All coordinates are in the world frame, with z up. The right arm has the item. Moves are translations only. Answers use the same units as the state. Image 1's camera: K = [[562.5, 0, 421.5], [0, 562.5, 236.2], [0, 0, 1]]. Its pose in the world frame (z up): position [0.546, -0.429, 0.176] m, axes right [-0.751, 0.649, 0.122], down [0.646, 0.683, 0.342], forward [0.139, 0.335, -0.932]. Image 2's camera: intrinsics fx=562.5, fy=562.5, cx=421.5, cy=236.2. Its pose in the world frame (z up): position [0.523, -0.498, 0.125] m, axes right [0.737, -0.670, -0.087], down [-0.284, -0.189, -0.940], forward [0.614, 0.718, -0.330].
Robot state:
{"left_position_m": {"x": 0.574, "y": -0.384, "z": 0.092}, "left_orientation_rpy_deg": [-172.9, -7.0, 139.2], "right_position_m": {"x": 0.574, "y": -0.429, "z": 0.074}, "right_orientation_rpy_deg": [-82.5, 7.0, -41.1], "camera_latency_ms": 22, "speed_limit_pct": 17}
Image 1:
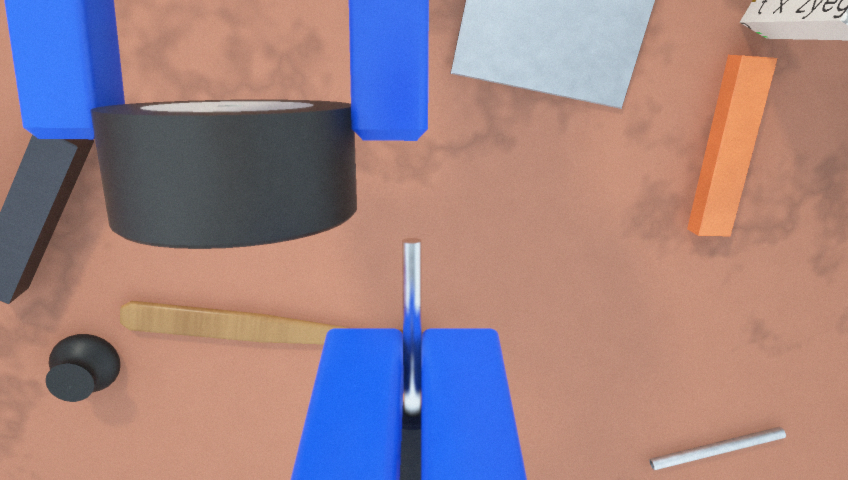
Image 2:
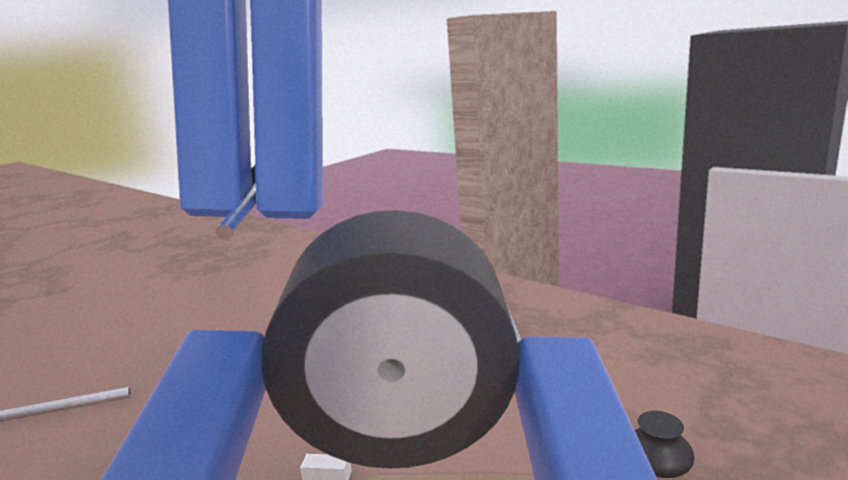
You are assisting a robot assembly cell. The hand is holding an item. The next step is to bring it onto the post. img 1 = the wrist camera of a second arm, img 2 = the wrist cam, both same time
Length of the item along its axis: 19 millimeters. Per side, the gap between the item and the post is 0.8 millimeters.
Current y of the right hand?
-0.429
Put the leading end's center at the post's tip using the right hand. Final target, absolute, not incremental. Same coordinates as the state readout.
{"x": 0.551, "y": -0.411, "z": 0.093}
